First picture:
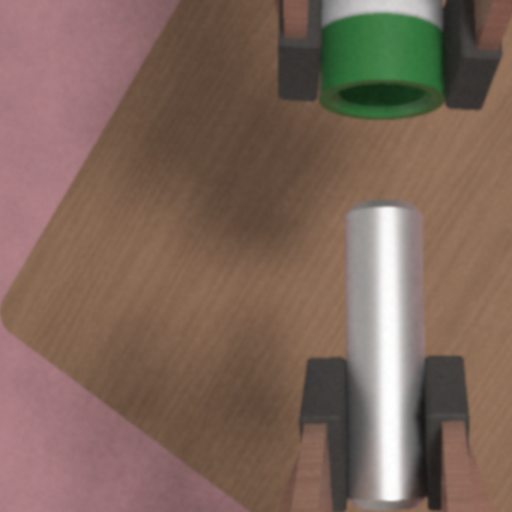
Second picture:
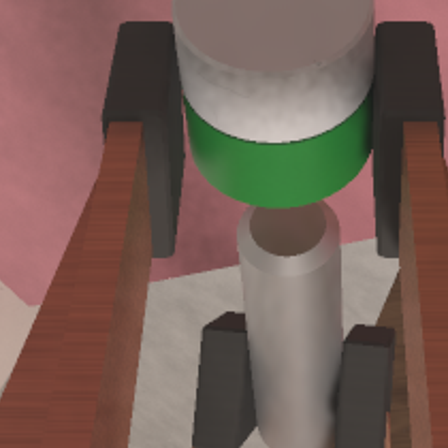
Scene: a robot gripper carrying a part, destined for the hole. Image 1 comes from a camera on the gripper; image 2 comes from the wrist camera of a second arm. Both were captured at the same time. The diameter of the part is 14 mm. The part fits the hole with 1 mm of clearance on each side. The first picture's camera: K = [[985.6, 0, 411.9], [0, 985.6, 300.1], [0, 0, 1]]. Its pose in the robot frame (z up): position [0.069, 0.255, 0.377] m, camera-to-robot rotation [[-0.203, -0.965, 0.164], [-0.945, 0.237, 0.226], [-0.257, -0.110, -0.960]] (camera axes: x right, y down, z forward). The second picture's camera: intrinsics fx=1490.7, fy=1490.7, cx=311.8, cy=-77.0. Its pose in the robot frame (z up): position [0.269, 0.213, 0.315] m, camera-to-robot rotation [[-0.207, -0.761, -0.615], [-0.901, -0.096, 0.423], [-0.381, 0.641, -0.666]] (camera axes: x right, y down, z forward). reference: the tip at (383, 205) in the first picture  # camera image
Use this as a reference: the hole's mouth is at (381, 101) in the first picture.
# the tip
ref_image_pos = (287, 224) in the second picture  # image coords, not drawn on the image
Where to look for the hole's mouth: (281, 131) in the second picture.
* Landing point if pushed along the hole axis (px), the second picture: (281, 131)
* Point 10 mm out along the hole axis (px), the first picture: (382, 154)
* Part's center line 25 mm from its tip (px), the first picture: (385, 343)
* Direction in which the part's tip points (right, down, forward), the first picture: [-0.02, -0.99, 0.12]
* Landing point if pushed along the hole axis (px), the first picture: (381, 101)
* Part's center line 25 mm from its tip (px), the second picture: (294, 325)
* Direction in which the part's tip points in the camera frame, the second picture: [-0.03, -0.73, -0.68]
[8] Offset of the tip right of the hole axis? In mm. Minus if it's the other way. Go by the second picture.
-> 0.0
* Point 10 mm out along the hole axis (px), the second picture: (284, 180)
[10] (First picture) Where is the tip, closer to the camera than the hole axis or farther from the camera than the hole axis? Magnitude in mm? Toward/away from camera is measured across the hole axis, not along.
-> 0.0 mm
